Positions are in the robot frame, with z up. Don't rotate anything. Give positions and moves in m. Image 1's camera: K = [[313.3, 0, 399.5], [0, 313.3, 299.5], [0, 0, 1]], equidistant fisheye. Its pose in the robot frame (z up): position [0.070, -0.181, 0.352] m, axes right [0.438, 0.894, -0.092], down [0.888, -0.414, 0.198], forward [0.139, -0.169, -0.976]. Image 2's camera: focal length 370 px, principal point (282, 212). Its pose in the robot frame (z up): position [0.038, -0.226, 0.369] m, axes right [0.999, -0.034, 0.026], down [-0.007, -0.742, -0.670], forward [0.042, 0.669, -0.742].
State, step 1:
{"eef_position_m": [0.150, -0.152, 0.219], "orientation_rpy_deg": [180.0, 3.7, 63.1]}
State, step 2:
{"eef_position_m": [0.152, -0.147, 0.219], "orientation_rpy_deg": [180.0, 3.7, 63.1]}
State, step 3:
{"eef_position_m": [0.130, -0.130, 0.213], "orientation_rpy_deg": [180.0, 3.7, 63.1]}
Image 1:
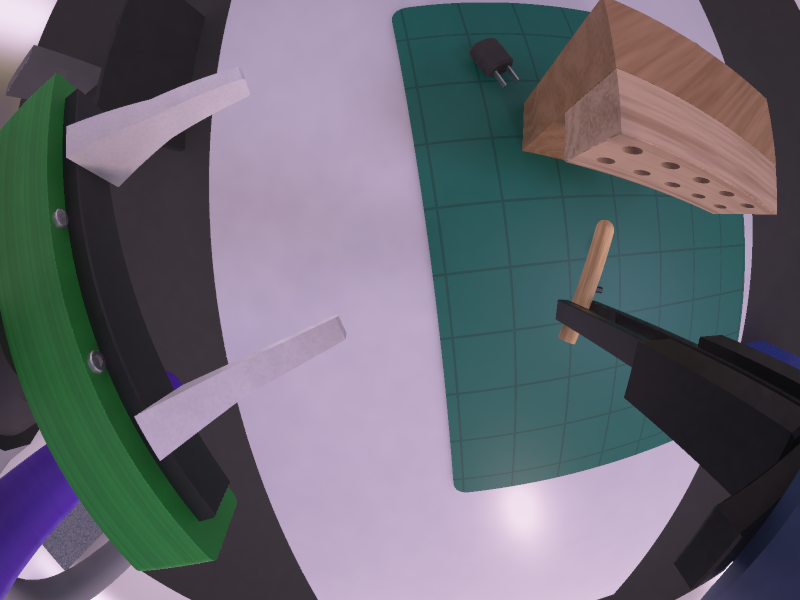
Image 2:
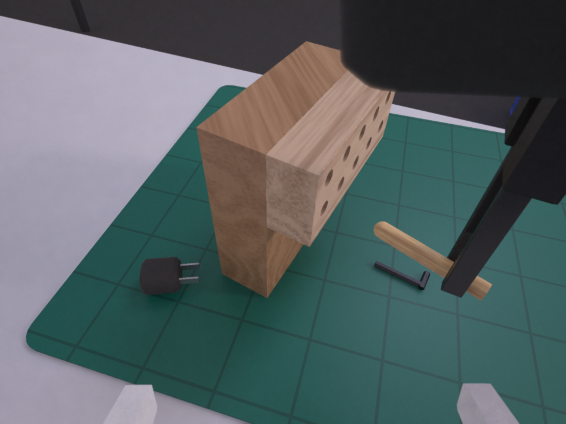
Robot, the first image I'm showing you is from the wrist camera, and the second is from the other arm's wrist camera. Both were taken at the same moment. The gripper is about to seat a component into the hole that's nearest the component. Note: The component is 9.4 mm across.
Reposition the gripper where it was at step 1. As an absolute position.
[0.150, -0.152, 0.219]

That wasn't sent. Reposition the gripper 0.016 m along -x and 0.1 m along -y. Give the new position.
[0.114, -0.230, 0.213]
